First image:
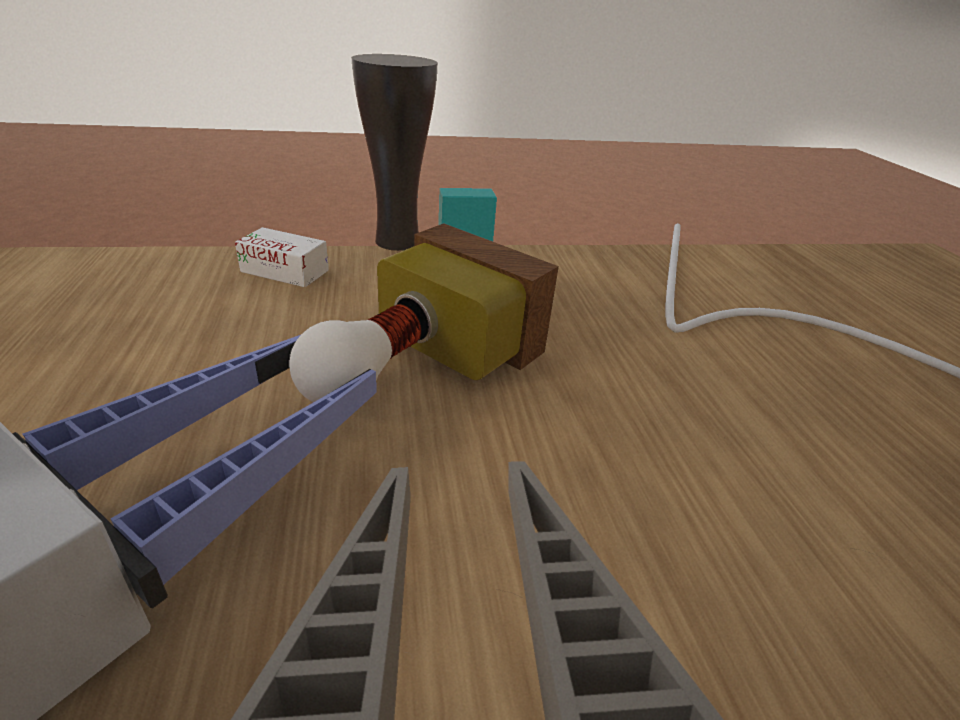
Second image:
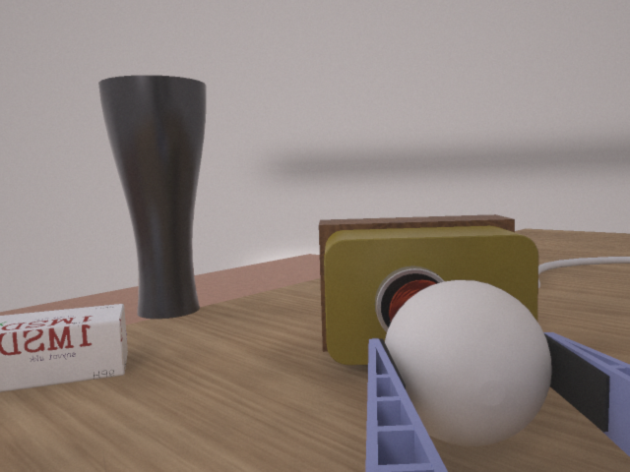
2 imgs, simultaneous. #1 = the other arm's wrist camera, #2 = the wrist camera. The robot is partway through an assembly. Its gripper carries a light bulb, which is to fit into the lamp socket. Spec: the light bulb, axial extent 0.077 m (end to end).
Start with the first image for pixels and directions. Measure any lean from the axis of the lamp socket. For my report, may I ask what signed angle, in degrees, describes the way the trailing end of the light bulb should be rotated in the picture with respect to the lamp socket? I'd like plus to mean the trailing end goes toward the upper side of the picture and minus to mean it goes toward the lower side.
+1.7°
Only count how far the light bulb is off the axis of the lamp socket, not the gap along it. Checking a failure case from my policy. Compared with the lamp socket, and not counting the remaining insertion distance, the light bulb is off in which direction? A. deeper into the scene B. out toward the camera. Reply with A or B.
B
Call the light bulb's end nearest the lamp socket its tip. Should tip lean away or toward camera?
toward
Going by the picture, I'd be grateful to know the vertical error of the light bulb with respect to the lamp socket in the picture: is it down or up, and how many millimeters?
Down, 0.8 mm
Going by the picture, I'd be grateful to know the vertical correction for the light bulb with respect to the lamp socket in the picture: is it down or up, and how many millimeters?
Up, 0.8 mm
